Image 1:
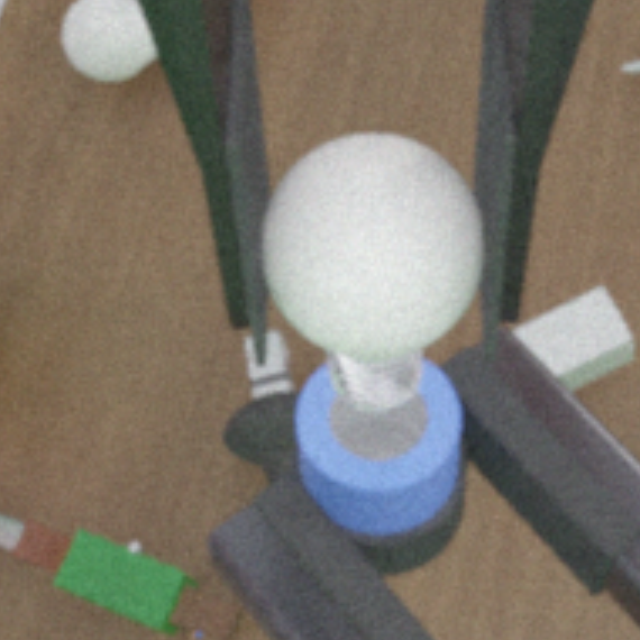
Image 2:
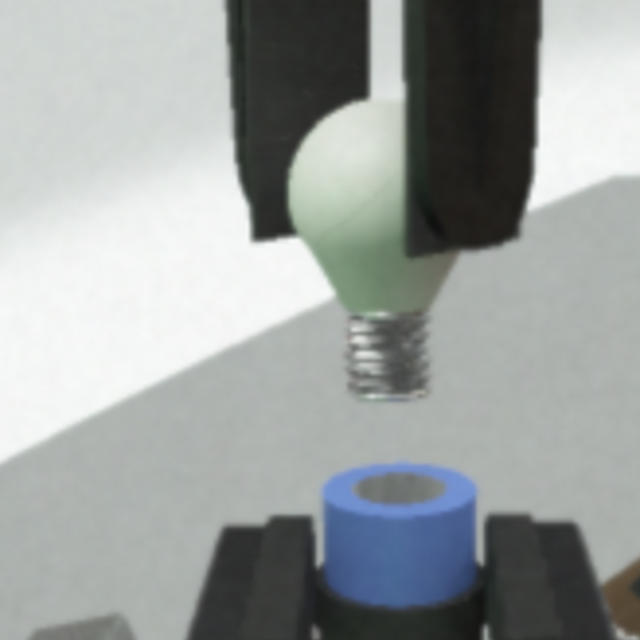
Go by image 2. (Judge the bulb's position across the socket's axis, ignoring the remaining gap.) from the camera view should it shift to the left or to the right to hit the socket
to the right
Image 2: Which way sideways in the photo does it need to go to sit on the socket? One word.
right
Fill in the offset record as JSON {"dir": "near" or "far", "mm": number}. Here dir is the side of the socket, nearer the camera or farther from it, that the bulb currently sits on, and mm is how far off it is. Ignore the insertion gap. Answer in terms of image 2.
{"dir": "near", "mm": 1.3}
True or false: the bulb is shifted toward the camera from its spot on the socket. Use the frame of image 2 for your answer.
True
